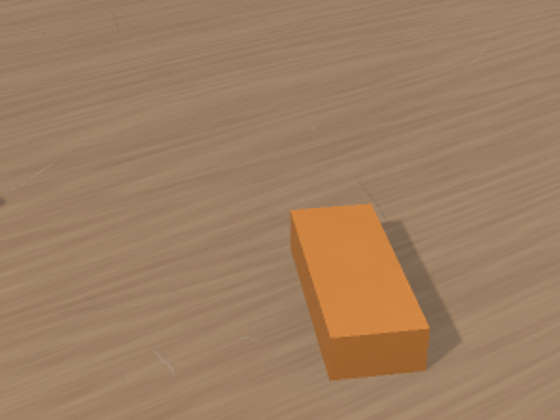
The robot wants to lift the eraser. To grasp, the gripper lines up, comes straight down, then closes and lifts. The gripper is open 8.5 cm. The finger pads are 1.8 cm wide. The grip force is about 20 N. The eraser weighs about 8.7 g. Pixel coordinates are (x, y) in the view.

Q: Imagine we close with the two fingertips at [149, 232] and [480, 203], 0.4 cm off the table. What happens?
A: It's held firmly, and lifts cleanly.
